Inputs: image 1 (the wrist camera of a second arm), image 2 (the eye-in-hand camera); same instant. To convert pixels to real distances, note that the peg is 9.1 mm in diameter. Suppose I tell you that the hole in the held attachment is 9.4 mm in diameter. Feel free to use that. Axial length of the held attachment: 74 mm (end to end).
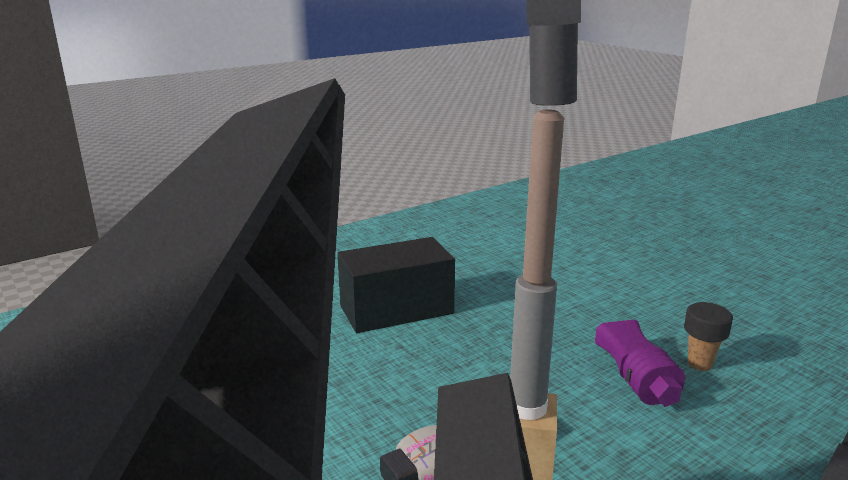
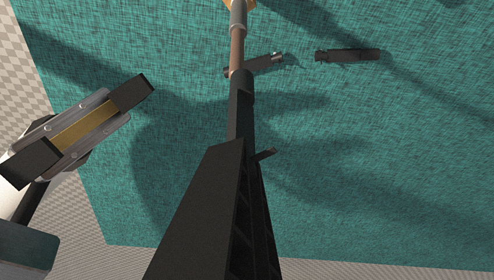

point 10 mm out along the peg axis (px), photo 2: (235, 88)
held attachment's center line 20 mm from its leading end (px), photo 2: (241, 98)
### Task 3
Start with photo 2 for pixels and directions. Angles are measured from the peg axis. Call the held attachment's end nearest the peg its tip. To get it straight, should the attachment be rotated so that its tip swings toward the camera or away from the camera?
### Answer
Toward the camera
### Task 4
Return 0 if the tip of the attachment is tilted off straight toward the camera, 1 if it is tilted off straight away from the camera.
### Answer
1
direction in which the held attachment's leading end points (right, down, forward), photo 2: [-0.01, -0.67, 0.74]
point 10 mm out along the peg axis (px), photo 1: (551, 77)
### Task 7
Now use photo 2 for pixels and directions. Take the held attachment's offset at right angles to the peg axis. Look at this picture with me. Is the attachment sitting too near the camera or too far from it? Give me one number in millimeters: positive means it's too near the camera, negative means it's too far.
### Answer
+1 mm
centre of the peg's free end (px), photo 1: (549, 111)
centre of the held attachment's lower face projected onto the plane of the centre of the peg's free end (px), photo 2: (242, 76)
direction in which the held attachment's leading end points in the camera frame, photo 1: [0.06, 0.94, 0.34]
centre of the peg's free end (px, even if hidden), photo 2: (236, 78)
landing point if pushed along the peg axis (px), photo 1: (552, 109)
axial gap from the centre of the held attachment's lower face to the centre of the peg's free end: 2 mm
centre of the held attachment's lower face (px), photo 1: (553, 101)
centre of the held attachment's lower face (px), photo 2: (242, 78)
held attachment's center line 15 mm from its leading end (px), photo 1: (553, 49)
